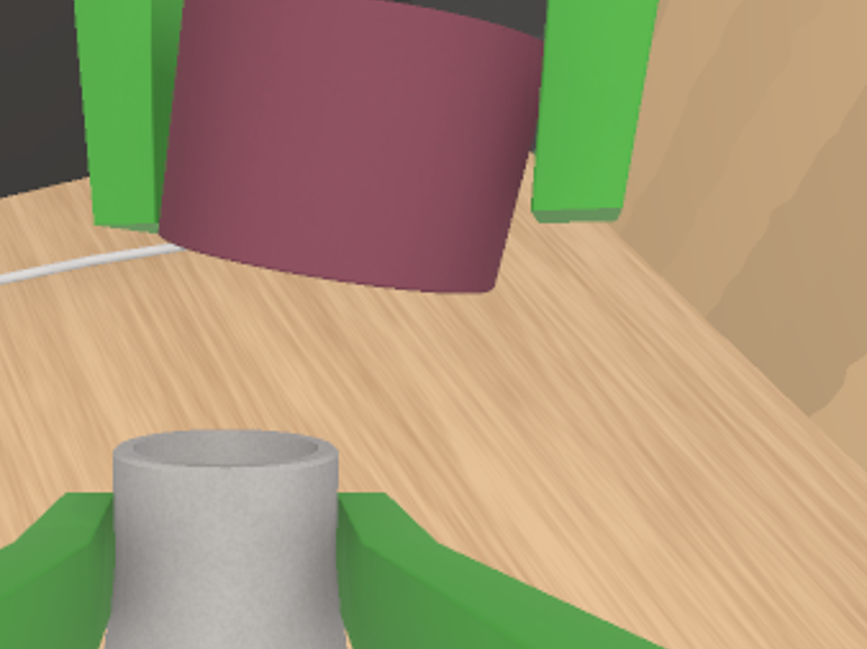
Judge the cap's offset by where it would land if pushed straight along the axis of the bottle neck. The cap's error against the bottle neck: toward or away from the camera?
Toward

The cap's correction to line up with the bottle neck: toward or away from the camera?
Away

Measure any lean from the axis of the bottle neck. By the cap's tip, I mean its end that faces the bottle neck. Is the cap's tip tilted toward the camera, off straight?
No.

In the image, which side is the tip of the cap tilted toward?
Left

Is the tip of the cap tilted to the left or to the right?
The tip is tilted to the left.

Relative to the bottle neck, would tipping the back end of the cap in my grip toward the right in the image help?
No

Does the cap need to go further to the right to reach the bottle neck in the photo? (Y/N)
N

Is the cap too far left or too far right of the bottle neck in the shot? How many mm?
Right, 14 mm
